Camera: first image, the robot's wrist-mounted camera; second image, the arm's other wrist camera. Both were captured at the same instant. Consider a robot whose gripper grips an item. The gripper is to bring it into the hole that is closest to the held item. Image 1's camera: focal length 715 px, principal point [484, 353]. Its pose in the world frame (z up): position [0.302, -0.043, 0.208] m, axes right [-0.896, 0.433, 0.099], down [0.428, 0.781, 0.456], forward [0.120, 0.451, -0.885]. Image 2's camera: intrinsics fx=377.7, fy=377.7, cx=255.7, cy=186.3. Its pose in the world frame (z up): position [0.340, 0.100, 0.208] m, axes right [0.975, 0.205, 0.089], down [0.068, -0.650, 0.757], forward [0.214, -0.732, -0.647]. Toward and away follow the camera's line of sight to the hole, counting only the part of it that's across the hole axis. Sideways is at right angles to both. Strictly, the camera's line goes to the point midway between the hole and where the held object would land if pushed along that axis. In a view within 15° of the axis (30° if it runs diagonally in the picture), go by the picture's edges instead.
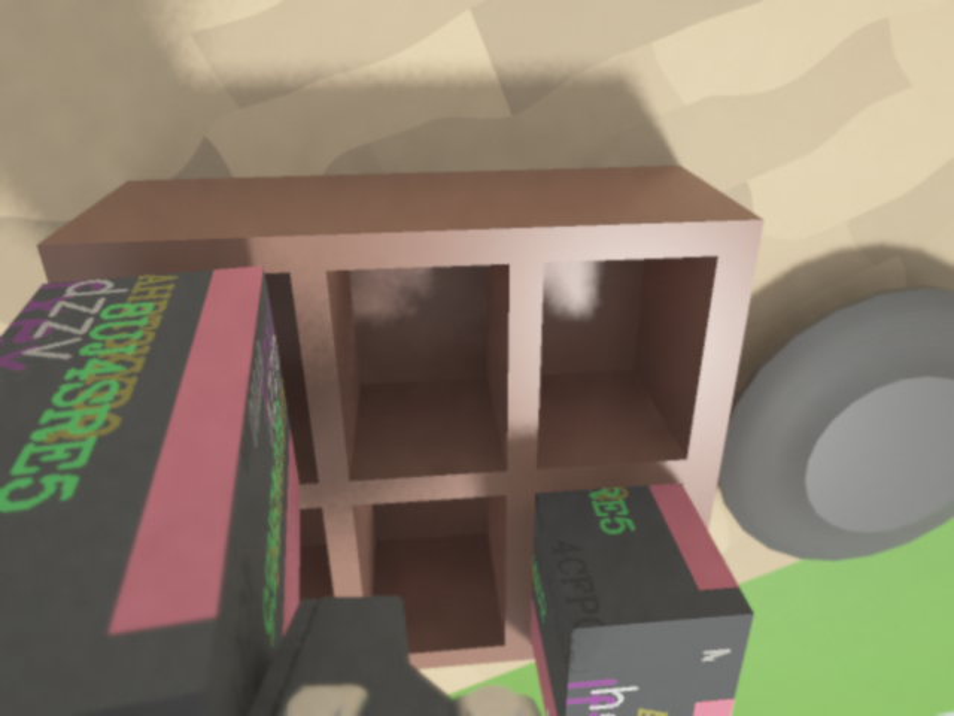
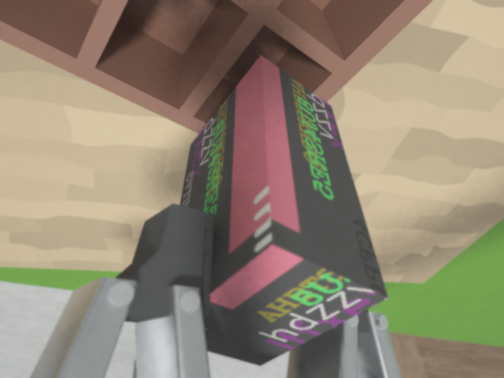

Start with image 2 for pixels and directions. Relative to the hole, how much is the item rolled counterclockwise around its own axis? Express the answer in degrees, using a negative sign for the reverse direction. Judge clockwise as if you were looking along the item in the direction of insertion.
0
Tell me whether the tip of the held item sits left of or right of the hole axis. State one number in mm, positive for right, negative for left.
-2.9
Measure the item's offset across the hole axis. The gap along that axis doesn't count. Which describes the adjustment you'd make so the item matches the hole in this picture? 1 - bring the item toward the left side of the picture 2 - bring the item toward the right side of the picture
2
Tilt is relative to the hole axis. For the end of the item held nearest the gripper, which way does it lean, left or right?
left
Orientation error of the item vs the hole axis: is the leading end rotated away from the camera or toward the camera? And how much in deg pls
Away, 6°
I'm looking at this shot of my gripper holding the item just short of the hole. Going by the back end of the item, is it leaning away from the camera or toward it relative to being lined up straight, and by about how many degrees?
Toward the camera, 6°
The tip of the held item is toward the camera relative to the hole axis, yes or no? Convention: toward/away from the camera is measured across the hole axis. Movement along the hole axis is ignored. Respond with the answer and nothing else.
No
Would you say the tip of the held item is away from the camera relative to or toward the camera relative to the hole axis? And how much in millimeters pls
Away, 5.5 mm
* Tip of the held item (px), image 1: [186, 398]
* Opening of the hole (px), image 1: [217, 390]
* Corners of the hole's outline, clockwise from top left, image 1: [95, 279], [290, 272], [319, 483], [153, 494]
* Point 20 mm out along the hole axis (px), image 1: [192, 444]
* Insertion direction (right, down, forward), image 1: [-0.10, -0.46, 0.88]
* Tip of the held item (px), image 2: [258, 126]
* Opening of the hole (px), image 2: [260, 95]
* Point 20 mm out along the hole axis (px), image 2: [265, 125]
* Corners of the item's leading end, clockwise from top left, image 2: [261, 55], [331, 105], [256, 180], [190, 144]
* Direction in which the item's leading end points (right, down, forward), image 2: [-0.02, -0.69, 0.72]
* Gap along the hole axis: 12.9 mm
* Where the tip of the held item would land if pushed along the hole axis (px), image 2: [255, 106]
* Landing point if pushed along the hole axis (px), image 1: [203, 366]
